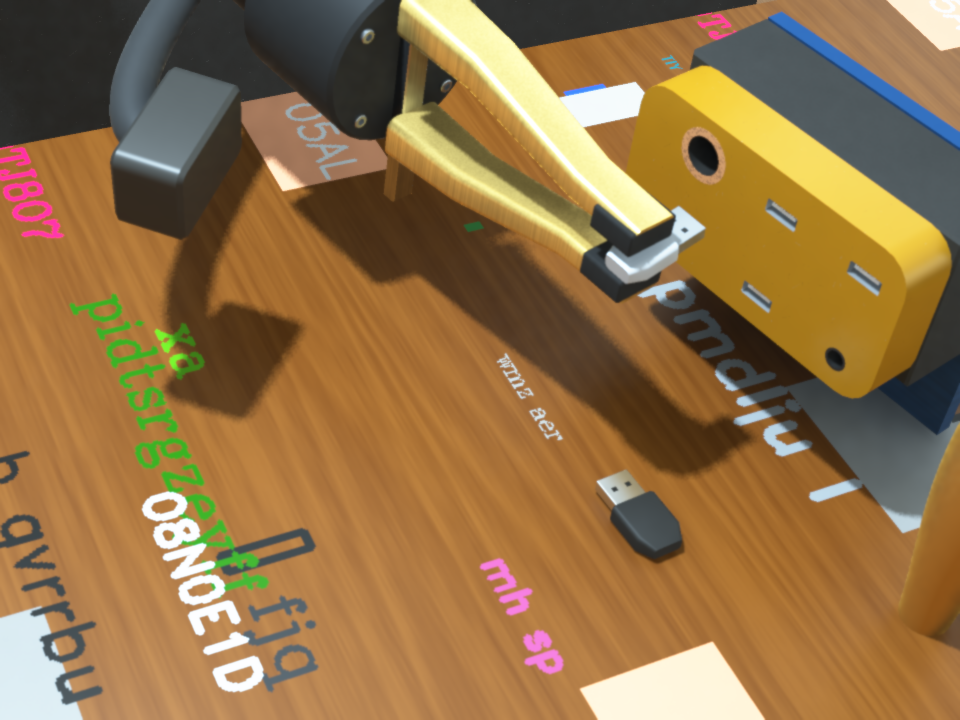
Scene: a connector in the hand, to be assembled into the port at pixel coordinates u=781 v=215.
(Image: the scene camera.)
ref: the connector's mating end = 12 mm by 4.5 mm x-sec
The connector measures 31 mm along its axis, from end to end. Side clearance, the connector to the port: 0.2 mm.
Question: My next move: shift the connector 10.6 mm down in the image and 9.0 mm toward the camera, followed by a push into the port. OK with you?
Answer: Not yet. Swing the connector's tail end 5.2 degrees up in the image and 8.0 degrees toward the camera, pivoting on its leading end. Then make that move, and slide it straight in.
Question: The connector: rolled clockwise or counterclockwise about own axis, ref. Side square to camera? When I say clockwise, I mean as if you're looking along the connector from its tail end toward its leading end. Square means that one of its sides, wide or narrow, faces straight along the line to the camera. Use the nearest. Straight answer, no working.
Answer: Counterclockwise
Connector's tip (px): (691, 221)
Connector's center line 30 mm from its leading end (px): (618, 268)
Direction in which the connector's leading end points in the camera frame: [0.78, -0.50, 0.38]
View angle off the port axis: 48.1 degrees
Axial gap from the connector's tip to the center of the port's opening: 25.2 mm
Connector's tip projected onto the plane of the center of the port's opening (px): (748, 193)
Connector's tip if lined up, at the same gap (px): (724, 244)
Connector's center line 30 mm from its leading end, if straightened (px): (620, 256)
